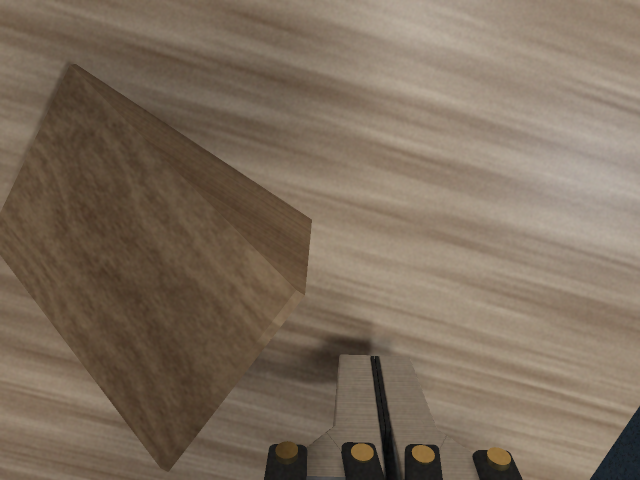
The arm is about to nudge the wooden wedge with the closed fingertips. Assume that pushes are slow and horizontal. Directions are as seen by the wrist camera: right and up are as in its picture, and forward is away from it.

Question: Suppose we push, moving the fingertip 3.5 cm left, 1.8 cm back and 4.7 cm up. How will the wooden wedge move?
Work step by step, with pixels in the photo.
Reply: The push goes from [372, 390] to [236, 222].
In the photo, it goes mostly up.
The center of mass is at [167, 269].
The push's line passes right of the center of mass.
Pushing up, right of the center of mass, turns it counterclockwise.
Answer: It slides, and turns counterclockwise by about 35° (seen from above).
